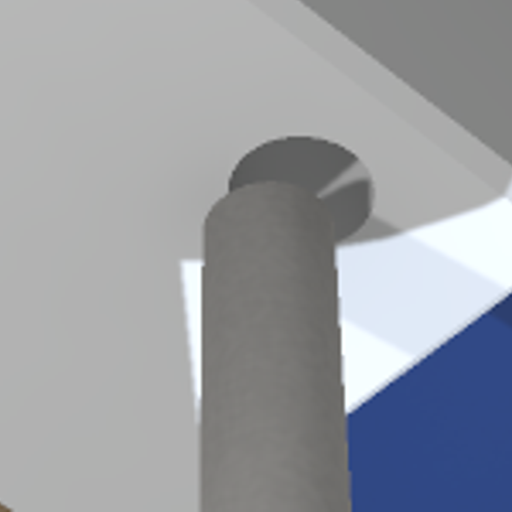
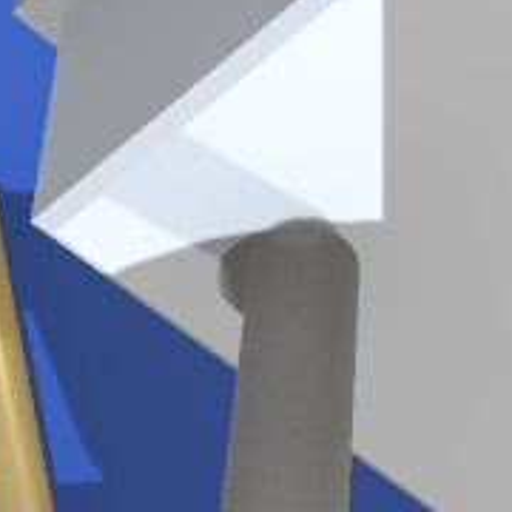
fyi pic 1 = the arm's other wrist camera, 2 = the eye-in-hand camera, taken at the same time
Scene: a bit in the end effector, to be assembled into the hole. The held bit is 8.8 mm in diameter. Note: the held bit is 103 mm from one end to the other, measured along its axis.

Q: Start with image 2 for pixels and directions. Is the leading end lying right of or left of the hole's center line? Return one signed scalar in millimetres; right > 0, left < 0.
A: 2

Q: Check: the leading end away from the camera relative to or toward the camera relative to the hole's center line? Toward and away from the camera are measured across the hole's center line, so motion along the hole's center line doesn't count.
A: toward

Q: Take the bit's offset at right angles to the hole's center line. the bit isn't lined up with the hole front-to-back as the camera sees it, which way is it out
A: forward, toward the camera
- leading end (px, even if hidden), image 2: [305, 259]
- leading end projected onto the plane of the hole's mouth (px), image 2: [305, 256]
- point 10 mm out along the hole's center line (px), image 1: [294, 301]
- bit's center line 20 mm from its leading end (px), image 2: [289, 452]
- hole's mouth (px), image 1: [301, 193]
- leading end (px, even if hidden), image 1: [268, 223]
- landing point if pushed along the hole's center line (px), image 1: [269, 219]
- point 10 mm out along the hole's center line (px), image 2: [278, 368]
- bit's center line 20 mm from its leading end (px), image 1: [274, 454]

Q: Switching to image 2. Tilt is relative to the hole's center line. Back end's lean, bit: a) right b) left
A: b

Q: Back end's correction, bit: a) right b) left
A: a
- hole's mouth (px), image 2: [277, 277]
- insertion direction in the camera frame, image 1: [-0.01, -0.49, 0.87]
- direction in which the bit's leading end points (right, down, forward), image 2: [0.07, -0.49, 0.87]

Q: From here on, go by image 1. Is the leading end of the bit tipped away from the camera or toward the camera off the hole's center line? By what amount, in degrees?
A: 0°
